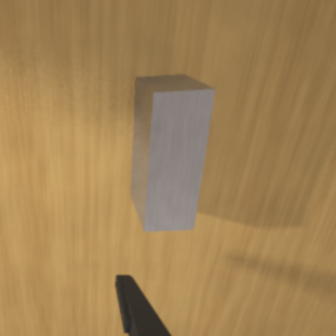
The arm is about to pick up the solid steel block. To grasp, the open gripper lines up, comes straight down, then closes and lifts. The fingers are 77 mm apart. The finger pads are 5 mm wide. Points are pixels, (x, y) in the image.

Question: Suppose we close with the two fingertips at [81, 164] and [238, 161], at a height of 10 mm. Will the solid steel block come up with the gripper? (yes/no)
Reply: yes
